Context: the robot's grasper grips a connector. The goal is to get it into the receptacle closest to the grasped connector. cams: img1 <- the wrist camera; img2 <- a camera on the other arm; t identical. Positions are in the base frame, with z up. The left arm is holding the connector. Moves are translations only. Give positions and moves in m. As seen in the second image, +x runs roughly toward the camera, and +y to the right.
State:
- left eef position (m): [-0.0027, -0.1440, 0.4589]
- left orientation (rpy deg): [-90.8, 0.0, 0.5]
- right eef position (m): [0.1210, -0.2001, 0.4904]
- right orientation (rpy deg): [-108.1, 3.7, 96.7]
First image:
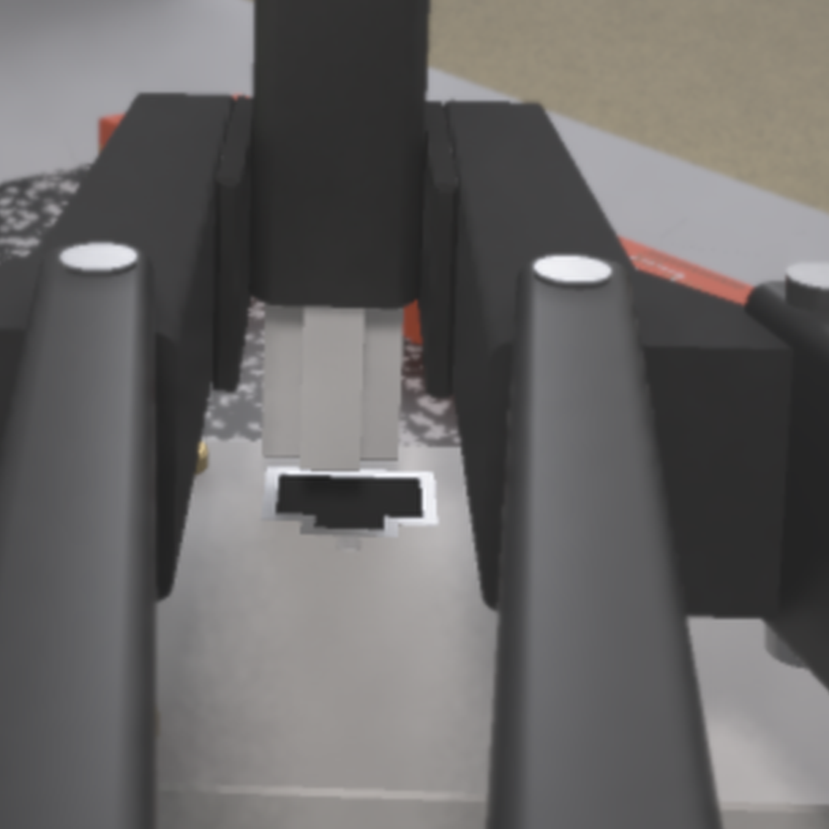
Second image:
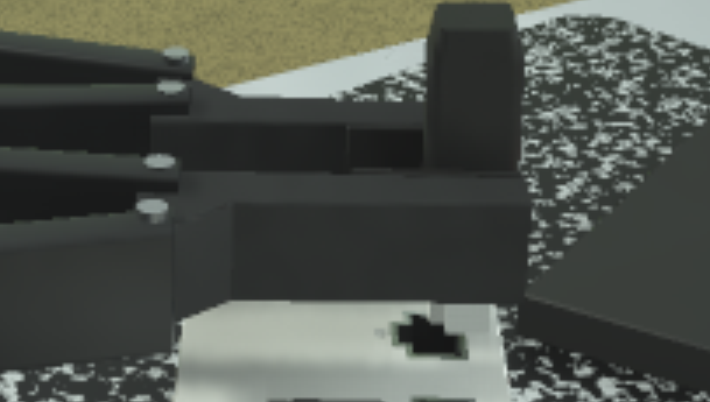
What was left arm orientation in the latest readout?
[-90.8, 0.0, 0.5]

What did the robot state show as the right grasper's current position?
[0.1210, -0.2001, 0.4904]

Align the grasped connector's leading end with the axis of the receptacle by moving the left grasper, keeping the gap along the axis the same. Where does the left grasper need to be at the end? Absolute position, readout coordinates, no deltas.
[-0.0009, -0.1485, 0.4589]
